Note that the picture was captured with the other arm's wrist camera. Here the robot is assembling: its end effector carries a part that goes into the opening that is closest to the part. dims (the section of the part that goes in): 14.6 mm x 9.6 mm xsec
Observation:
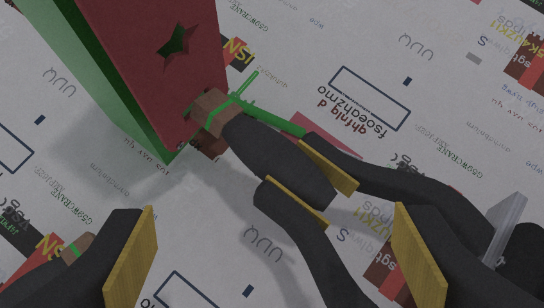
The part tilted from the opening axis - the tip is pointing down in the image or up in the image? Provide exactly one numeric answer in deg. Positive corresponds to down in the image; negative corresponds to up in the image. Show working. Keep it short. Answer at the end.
Tip at x=202, y=101
50 mm back along its center line: x=290, y=171
If it were straight, that would be at x=292, y=169
The difference has a component of 2.6 px down in the image
At about 2.37 px/mm, that's 2.6 / 2.37 = 1.1 mm
Its back end leans asin(1.1 / 50) = 1° that way, so its tip points up in the image
Answer: -1
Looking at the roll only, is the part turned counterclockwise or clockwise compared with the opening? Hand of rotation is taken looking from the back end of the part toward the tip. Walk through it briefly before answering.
Across its tip, its midline runs from x=191, y=108 to x=212, y=94
Matched to the opening, that would run from x=191, y=112 to x=212, y=90
So it's rolled about 28° clockwise
Answer: Clockwise
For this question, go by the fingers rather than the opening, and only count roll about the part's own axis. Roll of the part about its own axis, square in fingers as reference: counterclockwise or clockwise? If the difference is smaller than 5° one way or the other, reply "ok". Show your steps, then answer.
Across its tip, its midline runs from x=191, y=108 to x=212, y=94
Square in the fingers, that would run from x=191, y=110 to x=212, y=92
So it's rolled about 14° clockwise
Answer: Clockwise
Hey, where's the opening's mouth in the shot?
x=196, y=105
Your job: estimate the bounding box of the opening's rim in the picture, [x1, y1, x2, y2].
[183, 87, 209, 122]
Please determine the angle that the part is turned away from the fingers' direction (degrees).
2
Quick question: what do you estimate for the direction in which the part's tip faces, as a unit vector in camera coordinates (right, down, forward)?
[-0.77, -0.61, 0.15]
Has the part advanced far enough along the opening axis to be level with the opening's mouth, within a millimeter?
Yes
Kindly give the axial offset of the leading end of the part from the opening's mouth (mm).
0.3
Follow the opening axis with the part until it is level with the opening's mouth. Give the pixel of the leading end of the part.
x=201, y=100
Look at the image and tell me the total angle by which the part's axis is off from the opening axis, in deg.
2
